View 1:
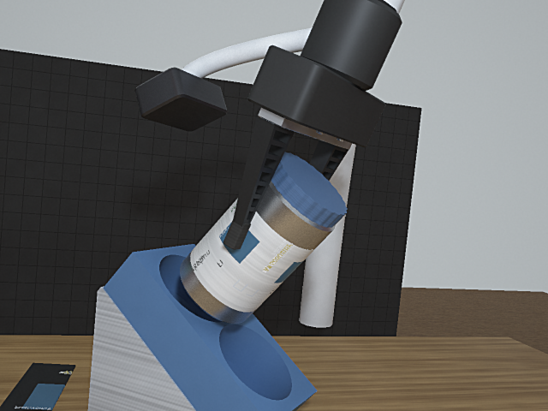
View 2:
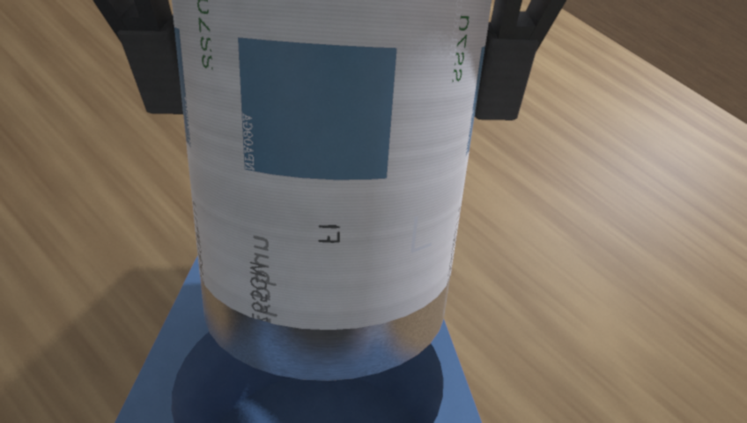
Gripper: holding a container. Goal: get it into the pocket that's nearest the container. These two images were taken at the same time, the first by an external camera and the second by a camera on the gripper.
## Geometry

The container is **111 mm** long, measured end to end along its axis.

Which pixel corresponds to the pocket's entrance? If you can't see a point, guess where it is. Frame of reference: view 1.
[196, 287]
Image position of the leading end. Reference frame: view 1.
[213, 291]
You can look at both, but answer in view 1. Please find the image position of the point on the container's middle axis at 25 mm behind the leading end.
[234, 268]
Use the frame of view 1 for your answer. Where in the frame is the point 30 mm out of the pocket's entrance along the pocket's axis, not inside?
[221, 259]
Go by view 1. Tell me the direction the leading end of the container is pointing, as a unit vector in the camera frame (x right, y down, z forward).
[-0.63, 0.69, 0.35]
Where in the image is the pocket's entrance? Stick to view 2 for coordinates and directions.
[312, 368]
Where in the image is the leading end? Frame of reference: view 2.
[327, 300]
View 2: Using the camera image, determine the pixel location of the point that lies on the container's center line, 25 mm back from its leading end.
[329, 215]
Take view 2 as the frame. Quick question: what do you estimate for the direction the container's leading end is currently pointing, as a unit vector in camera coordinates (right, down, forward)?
[-0.06, 0.91, 0.40]
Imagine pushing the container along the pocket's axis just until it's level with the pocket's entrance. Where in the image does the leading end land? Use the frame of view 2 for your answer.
[327, 334]
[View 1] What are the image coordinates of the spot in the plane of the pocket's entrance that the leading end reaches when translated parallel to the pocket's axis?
[204, 301]
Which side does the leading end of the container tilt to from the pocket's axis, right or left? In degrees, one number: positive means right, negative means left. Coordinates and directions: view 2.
-2
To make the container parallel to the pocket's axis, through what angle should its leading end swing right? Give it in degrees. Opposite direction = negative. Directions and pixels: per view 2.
2
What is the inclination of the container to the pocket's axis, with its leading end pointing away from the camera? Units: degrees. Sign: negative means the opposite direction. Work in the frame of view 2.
-1
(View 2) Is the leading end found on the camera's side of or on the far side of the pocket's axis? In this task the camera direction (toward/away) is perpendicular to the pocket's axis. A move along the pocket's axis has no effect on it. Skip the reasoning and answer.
far side
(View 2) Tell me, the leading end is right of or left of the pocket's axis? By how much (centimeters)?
0.42 cm right
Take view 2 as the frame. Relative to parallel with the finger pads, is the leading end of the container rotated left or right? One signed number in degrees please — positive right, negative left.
-2
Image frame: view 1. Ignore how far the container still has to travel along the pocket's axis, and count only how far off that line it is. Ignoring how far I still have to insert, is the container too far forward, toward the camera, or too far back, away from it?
It's too far forward.
